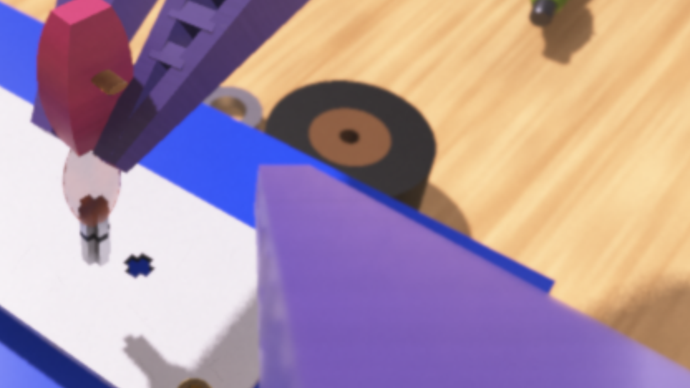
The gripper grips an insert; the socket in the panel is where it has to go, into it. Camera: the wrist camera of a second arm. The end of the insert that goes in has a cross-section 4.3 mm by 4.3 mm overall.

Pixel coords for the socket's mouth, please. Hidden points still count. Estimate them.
(139, 265)

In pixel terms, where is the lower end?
(96, 257)

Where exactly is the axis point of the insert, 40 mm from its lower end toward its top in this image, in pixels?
(83, 43)

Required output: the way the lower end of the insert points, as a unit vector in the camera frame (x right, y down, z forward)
[0.04, 0.76, 0.65]

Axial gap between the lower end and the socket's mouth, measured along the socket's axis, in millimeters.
12 mm

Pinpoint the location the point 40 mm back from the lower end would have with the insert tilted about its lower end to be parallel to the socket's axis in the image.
(83, 61)

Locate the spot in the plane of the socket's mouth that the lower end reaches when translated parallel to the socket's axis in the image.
(99, 302)

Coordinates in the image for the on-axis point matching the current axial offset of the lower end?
(138, 219)

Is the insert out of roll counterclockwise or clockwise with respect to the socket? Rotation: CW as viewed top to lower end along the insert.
clockwise

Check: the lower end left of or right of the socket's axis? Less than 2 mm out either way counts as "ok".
left

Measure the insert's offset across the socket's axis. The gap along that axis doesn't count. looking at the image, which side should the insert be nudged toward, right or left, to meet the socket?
right

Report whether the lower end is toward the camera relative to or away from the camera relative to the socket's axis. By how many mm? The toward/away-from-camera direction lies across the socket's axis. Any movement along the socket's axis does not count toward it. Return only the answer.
toward, 7 mm

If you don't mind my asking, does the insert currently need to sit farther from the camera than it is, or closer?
farther

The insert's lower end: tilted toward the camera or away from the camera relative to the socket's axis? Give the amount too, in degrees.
toward, 5°

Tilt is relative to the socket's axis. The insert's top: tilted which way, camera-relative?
Away from the camera.

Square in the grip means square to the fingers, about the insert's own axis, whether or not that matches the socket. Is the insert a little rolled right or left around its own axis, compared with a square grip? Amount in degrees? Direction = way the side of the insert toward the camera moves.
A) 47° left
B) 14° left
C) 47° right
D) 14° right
B

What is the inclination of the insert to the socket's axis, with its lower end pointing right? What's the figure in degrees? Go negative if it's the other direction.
0
